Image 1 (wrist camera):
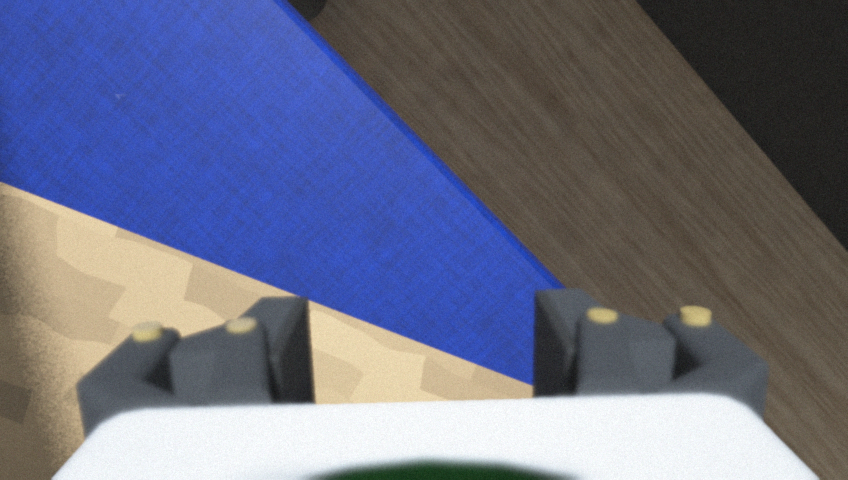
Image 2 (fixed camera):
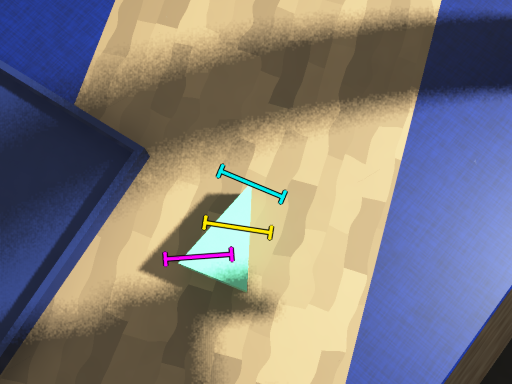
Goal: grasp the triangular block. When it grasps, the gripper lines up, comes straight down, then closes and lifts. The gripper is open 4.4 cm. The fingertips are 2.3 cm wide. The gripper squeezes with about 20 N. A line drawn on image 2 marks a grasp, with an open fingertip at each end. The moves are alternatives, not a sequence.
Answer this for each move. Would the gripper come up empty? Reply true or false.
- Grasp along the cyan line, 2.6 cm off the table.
false
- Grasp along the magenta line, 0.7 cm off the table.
true
